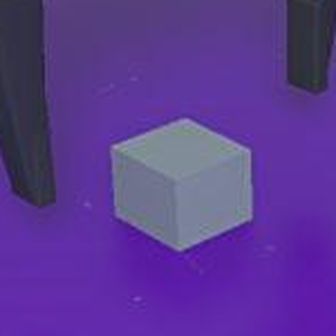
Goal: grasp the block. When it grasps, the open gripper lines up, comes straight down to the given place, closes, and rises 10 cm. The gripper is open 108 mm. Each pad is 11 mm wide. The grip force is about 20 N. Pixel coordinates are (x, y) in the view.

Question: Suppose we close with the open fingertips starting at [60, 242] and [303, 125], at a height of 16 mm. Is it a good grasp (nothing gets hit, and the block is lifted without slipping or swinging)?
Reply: Yes
